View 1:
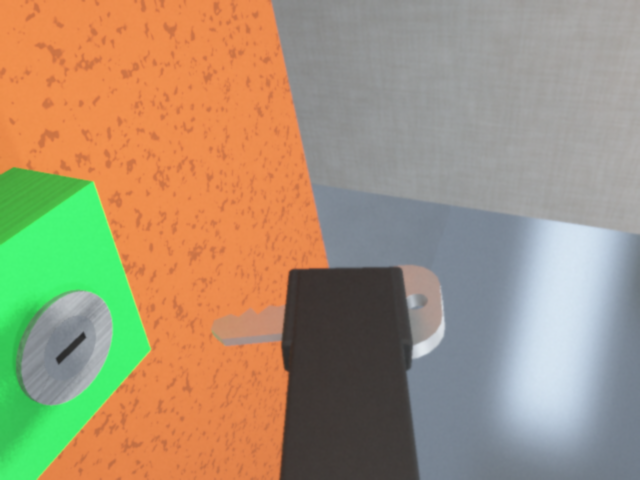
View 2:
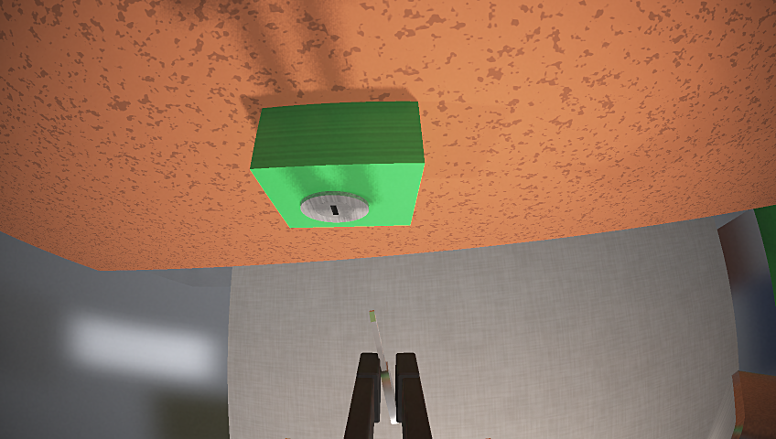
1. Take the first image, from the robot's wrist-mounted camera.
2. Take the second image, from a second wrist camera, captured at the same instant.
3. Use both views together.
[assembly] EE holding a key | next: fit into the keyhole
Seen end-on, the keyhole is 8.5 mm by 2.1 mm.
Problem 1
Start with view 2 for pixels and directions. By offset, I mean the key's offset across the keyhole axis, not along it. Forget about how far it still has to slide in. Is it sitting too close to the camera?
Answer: No
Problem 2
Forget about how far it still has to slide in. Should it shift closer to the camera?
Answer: Yes
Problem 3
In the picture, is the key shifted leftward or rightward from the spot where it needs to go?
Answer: It's shifted rightward.
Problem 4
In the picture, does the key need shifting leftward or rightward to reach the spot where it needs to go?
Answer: It needs shifting leftward.
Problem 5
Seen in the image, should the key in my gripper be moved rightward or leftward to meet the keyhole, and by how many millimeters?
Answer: Leftward, 13.0 mm
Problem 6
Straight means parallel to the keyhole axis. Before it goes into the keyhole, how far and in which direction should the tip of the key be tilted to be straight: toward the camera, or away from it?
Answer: 16° away from the camera
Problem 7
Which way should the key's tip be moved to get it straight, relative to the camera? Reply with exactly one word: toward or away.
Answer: away
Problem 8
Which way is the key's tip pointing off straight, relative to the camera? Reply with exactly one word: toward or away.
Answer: toward
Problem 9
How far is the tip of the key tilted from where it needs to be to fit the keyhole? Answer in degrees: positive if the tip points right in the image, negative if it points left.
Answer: -11°
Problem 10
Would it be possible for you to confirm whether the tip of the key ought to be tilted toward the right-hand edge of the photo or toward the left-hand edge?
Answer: It ought to be tilted toward the right-hand edge.
